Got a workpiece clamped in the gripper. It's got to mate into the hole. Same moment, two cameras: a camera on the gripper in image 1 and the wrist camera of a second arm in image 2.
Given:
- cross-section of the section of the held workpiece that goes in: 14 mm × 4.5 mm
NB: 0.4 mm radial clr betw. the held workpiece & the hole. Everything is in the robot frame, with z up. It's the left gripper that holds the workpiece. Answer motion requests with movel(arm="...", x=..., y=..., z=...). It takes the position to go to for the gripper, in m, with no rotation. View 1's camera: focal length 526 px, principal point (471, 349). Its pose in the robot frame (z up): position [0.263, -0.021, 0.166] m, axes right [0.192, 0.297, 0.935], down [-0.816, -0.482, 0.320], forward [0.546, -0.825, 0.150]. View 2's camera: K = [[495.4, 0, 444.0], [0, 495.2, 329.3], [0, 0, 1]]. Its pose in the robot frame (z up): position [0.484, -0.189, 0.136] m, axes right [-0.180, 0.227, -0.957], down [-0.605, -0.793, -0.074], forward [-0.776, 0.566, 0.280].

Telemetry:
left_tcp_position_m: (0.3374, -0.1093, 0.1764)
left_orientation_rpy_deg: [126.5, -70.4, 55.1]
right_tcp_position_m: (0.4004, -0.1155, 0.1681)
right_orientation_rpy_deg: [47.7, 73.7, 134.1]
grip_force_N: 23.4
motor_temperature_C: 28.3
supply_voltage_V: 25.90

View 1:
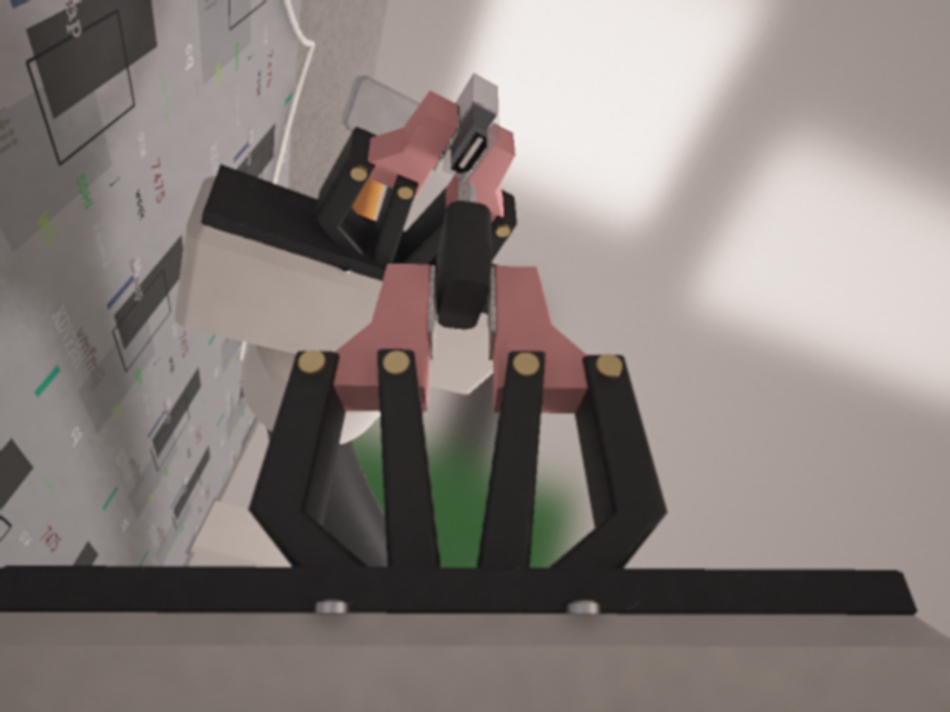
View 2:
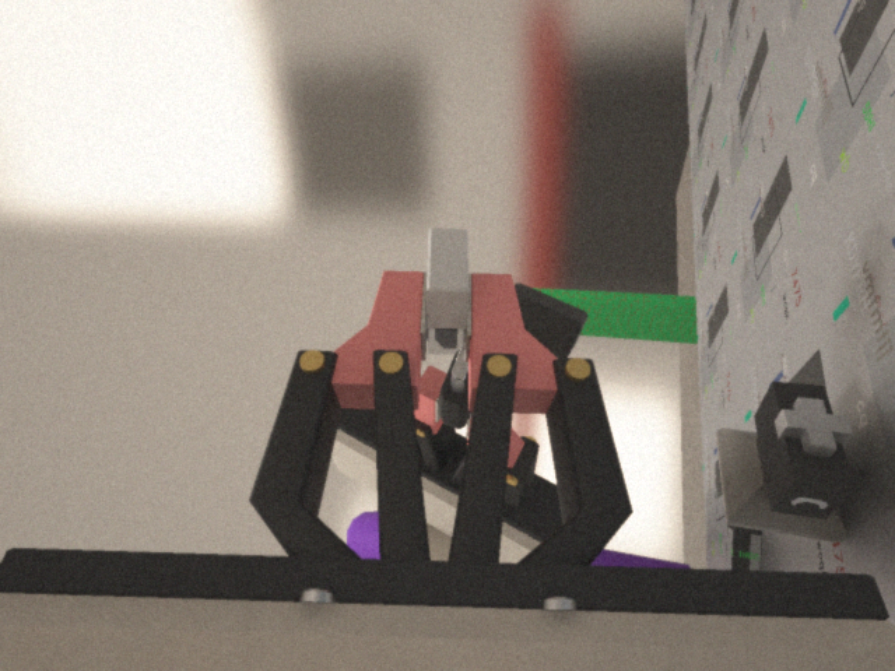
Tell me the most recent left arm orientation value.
[126.5, -70.4, 55.1]
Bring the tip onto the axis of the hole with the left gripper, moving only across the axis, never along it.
movel(arm="left", x=0.3382, y=-0.1173, z=0.1805)
